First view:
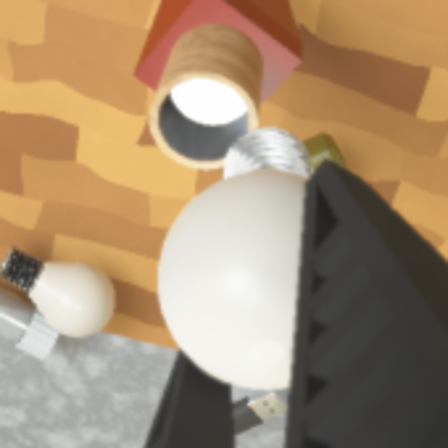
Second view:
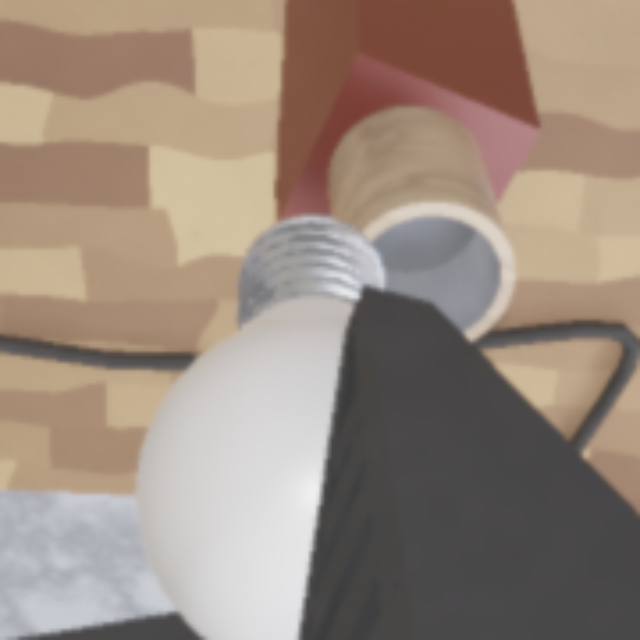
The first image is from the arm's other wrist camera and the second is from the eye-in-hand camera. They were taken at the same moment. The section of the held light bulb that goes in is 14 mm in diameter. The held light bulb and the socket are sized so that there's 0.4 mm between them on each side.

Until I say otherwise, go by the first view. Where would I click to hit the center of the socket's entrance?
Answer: [203, 122]
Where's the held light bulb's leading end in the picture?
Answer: [268, 164]
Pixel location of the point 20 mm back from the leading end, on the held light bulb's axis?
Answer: [267, 233]
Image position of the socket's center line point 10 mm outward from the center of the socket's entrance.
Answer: [195, 153]
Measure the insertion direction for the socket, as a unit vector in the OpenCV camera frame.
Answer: [0.04, -0.58, 0.81]
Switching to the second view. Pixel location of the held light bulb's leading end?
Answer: [310, 273]
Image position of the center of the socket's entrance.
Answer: [427, 281]
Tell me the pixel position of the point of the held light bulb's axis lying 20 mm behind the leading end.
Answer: [314, 405]
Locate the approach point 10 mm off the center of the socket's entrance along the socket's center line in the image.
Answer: [439, 337]
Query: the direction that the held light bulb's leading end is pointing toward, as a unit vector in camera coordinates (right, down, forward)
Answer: [-0.02, -0.65, 0.76]
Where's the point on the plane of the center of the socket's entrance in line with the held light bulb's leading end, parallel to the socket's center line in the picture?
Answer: [309, 257]
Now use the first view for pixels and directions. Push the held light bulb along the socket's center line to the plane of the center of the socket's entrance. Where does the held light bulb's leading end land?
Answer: [269, 155]
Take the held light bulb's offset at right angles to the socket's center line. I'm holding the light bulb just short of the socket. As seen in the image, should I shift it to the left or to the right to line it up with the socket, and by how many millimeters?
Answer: To the left, 11.4 mm
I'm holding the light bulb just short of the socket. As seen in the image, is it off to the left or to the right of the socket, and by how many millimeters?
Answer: To the right, 11.4 mm
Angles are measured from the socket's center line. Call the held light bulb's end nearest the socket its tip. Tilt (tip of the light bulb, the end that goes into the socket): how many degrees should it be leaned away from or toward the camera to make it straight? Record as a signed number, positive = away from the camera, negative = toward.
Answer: -2.3°
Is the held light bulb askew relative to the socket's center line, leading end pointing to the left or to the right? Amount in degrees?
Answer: Left, 1.6°
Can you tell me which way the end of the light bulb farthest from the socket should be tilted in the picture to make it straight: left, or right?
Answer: Left
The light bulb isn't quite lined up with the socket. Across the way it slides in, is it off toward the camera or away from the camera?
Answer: away
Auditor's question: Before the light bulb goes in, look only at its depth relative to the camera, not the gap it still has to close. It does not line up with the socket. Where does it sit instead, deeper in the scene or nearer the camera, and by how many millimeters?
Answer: Deeper in the scene, 4.3 mm
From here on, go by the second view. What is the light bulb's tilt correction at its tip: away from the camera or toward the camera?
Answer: The tip needs 2.3° away from the camera.
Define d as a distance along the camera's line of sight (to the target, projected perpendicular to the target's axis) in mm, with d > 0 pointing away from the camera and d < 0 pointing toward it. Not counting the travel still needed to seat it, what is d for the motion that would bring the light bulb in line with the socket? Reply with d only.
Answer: 4.7
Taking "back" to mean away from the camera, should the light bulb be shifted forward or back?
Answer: back
